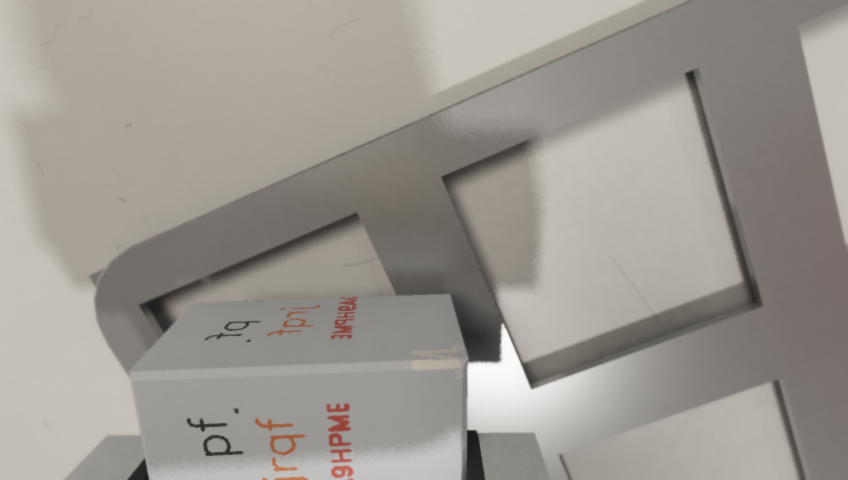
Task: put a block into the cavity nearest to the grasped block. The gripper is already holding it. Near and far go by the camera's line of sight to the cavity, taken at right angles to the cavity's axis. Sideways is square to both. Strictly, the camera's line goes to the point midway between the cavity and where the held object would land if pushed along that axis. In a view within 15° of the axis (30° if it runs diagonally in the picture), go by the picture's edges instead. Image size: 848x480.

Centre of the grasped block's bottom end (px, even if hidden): (331, 405)
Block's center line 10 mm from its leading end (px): (325, 438)
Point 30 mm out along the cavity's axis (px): (252, 461)
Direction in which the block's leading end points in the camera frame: [-0.06, -0.28, 0.96]
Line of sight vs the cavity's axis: 32.0°
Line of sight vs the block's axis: 34.2°
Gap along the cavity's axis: 7 mm
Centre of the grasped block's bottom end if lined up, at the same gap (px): (292, 380)
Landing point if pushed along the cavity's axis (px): (337, 386)
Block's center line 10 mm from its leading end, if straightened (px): (321, 438)

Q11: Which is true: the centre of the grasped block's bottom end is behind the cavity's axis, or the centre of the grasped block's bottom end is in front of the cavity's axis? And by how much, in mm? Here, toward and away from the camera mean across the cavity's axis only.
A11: 2 mm behind

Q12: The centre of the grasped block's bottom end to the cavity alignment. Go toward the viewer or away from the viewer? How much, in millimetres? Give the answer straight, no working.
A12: 2 mm toward

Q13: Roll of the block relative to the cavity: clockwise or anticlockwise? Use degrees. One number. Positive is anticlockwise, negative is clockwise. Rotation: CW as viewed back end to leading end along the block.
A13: -22.7

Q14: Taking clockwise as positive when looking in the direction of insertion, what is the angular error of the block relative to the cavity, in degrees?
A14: 22.7°

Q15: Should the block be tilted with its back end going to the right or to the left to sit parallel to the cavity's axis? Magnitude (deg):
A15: 4.3° left

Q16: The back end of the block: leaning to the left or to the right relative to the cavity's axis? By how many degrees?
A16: 4.3° right

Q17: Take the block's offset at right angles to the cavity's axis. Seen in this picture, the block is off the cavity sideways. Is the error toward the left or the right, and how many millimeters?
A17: Toward the right, 9 mm

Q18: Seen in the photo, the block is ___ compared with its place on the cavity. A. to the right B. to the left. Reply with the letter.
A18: A
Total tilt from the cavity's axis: 4.5°
